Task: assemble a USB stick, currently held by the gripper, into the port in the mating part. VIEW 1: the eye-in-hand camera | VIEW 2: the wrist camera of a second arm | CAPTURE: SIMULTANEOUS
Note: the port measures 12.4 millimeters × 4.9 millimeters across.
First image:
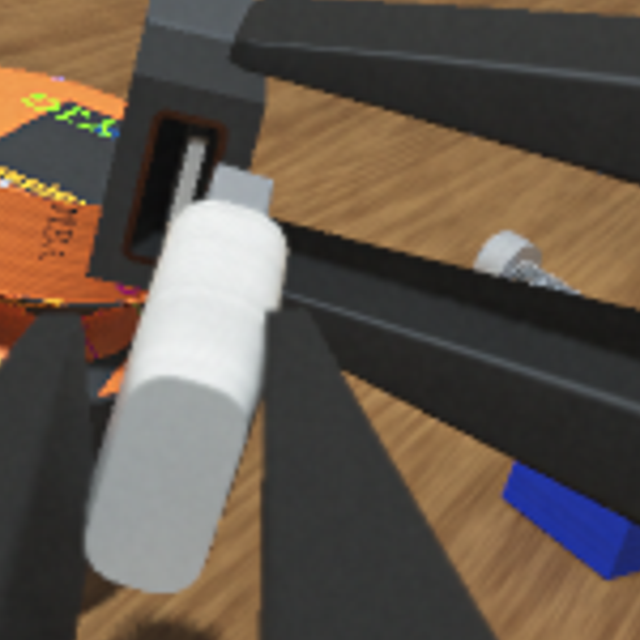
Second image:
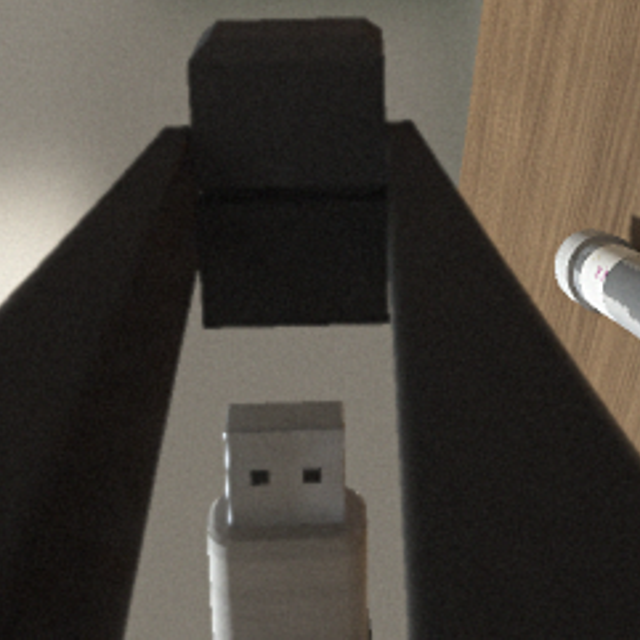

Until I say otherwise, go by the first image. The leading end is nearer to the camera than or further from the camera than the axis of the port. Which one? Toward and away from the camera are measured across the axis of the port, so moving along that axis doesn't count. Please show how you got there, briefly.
The first image: leading end at [224, 241], port at [174, 192]
The second image: leading end at [285, 414], port at [299, 299]
Let g be the gap along the axis, d the offset away from the first image's camera, and s the offset to the right in the first image
s ≈ 4.3 mm
In the first image it looks 3.2 mm out along the axis: 0.4 g + 0.91 d - 0.03 s = 3.2
In the second image it looks 11.2 mm out along the axis: 0.89 g + 0.09 d + 0.46 s = 11.2
Solving: g = 10.5 mm, d = -0.9 mm
Answer: nearer
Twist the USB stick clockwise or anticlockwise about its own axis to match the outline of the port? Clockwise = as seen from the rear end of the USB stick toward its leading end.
anticlockwise
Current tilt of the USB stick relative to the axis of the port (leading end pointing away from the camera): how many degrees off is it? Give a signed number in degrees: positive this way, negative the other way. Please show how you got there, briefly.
Leading end at [224, 241]
30 mm back along its center line: [176, 436]
If it were straight, that would be at [208, 453]
The difference has a component of 12.5 px nearer to the camera
At about 14.41 px/mm, that's 12.5 / 14.41 = 0.9 mm
Its rear end leans asin(0.9 / 30) = 2° that way, so its leading end points further from the camera
Answer: 2
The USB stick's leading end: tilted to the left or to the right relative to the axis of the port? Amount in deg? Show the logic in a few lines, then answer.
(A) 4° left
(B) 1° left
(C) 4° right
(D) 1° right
Leading end at [224, 241]
30 mm back along its center line: [176, 436]
If it were straight, that would be at [208, 453]
The difference has a component of 33.4 px to the left
At about 16.64 px/mm, that's 33.4 / 16.64 = 2.0 mm
Its rear end leans asin(2.0 / 30) = 4° that way, so its leading end points to the right
Answer: C
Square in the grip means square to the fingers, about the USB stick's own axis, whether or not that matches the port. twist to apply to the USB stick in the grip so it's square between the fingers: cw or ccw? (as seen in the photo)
ccw
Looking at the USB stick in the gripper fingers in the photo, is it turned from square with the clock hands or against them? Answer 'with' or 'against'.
with
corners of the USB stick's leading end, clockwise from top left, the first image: [217, 161], [275, 179], [230, 318], [174, 301]
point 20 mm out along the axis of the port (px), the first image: [158, 305]
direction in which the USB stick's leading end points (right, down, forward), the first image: [0.07, -0.33, 0.94]
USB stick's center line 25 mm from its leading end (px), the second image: [290, 610]
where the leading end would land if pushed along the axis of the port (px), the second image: [281, 320]
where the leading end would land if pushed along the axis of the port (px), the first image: [228, 185]
